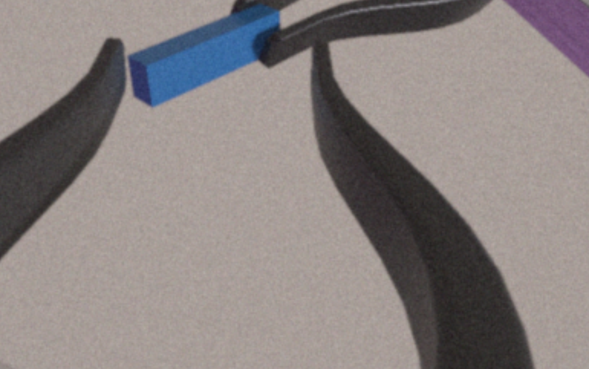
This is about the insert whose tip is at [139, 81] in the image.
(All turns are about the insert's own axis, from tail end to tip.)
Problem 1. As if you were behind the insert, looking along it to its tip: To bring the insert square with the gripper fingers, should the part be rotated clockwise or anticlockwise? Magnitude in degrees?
29° anticlockwise
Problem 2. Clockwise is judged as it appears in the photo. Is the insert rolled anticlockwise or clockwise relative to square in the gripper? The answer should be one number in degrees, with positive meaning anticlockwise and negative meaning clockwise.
+29
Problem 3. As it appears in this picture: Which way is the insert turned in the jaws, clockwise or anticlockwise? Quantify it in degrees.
29° anticlockwise
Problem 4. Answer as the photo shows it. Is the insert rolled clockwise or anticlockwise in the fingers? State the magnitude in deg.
29° anticlockwise
